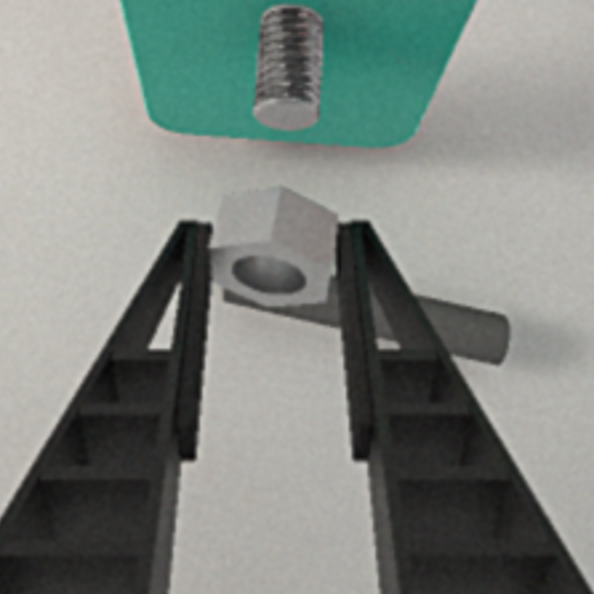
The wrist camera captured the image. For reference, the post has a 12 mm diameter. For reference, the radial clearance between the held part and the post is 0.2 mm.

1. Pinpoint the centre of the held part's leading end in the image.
(279, 221)
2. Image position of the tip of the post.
(286, 116)
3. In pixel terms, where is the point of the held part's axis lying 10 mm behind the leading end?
(269, 274)
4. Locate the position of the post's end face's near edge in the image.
(287, 101)
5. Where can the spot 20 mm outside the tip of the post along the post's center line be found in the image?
(279, 226)
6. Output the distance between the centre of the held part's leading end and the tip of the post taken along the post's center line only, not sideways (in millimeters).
18 mm
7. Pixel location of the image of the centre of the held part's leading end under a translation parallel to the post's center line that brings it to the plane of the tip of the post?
(285, 126)
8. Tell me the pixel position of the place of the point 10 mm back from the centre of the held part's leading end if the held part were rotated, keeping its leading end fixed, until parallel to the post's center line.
(276, 280)
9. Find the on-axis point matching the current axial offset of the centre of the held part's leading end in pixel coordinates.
(280, 213)
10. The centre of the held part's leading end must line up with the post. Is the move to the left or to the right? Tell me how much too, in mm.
0 mm
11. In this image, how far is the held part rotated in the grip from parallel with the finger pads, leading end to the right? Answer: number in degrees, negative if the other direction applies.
10
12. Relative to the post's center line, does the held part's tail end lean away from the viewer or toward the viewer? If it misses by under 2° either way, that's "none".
toward
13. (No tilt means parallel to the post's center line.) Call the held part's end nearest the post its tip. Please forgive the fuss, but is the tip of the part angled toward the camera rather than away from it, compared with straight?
No
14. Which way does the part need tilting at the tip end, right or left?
Left
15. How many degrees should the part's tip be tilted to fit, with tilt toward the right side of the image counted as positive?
-7°
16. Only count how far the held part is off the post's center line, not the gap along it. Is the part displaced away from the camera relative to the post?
Yes
